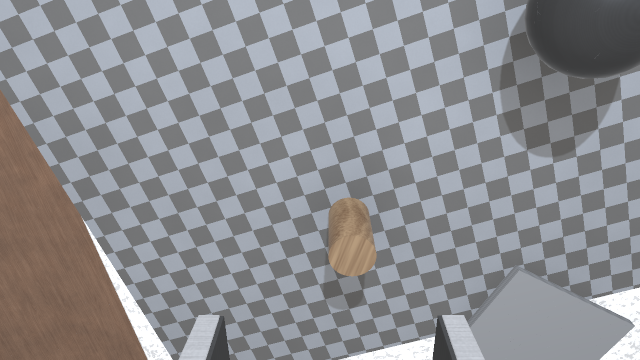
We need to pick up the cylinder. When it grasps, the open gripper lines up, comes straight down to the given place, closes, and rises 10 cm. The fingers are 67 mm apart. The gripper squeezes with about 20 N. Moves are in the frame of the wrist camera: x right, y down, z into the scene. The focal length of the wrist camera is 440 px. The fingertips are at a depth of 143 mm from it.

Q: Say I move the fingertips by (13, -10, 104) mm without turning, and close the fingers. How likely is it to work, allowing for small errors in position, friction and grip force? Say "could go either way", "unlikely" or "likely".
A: could go either way

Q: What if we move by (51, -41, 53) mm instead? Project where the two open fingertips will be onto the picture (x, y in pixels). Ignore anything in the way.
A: (366, 204) and (518, 203)

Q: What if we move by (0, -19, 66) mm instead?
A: (256, 250) and (398, 249)

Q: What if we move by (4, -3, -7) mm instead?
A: (235, 339) and (453, 339)
